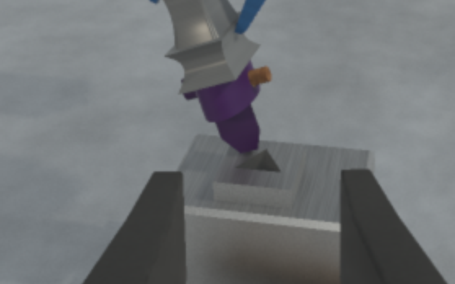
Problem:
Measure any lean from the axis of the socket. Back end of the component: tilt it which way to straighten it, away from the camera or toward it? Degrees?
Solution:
Toward the camera, 11°

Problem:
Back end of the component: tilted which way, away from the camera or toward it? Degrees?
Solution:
Away from the camera, 11°

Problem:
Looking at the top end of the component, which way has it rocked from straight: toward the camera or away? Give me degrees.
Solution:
Away from the camera, 11°

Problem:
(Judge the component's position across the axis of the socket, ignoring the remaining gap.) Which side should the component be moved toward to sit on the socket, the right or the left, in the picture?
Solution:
right

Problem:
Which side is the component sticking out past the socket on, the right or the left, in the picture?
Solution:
left

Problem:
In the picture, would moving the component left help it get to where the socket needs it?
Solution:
No

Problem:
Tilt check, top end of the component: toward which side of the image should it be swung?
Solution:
Right

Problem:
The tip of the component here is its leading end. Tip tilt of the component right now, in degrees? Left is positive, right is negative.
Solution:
-18°

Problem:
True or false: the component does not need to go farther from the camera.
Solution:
True
